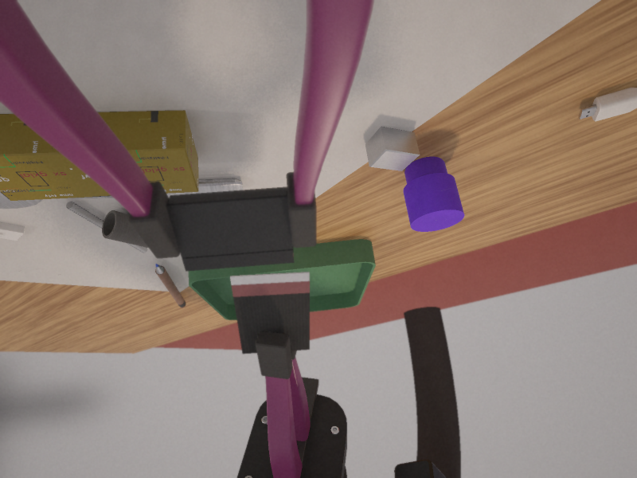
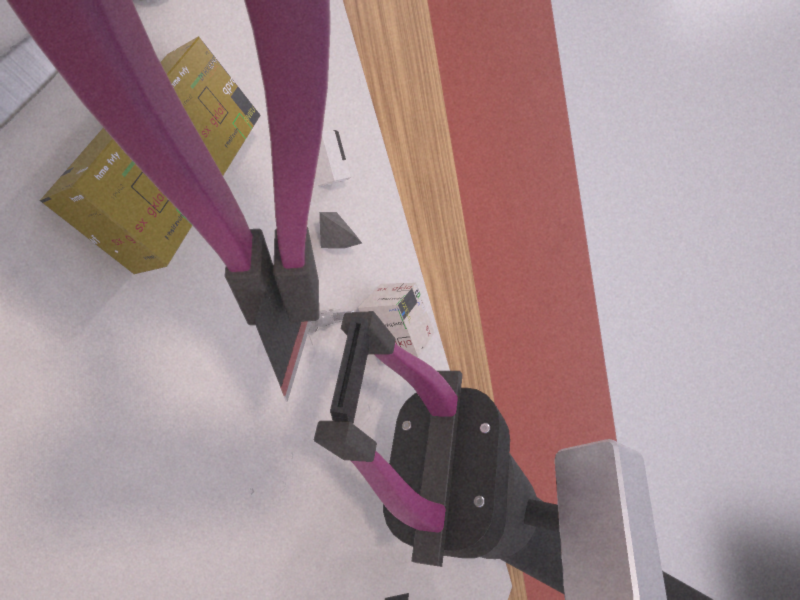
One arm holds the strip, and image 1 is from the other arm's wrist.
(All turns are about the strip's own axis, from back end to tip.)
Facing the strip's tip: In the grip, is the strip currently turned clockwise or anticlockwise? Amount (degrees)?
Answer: anticlockwise, 15°
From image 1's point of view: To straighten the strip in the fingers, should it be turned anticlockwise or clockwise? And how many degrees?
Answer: clockwise, 15°
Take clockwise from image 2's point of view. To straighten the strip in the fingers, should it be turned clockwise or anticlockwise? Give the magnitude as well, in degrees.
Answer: anticlockwise, 15°
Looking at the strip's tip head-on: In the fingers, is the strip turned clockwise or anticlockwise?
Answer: anticlockwise
